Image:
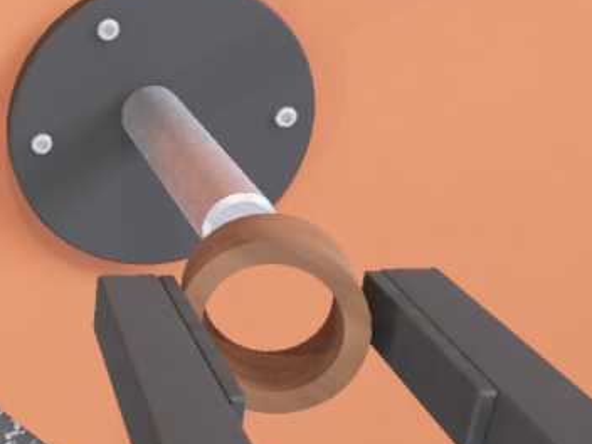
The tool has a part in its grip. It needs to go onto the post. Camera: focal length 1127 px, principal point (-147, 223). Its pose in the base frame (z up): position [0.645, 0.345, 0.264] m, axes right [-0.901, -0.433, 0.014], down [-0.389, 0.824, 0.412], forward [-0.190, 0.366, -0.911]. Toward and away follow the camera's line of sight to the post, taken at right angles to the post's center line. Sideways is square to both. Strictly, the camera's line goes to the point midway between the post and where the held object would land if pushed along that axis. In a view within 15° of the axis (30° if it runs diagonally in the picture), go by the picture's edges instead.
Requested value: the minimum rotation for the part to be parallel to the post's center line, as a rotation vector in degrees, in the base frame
[-1, -20, 0]
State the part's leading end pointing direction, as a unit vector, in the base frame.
[-0.35, 0.01, -0.94]
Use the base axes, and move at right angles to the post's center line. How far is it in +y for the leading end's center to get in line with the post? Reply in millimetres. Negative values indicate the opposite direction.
0.2
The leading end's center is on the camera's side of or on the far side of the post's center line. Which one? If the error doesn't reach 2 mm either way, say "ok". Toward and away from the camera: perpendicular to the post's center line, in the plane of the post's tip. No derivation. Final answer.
camera's side
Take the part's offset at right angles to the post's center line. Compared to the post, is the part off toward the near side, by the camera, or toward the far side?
Toward the near side, 7.1 mm.
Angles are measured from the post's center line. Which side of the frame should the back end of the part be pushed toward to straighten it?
Right
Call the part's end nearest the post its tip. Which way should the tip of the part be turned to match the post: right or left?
Left
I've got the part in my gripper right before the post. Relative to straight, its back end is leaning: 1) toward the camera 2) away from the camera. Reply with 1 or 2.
1
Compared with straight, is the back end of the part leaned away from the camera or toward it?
Toward the camera
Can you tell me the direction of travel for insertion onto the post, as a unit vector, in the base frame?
[0.00, 0.00, -1.00]
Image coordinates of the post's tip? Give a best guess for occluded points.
(241, 229)
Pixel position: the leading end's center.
(266, 293)
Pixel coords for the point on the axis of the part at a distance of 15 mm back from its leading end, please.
(271, 323)
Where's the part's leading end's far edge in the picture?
(313, 360)
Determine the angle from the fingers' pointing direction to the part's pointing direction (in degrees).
20°
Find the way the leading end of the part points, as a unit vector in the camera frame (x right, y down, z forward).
[0.30, -0.24, 0.92]
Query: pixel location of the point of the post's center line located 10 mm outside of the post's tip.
(259, 253)
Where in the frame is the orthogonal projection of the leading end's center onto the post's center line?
(306, 312)
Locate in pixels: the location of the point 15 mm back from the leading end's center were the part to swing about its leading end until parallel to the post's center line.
(302, 341)
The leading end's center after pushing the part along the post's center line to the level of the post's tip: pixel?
(207, 212)
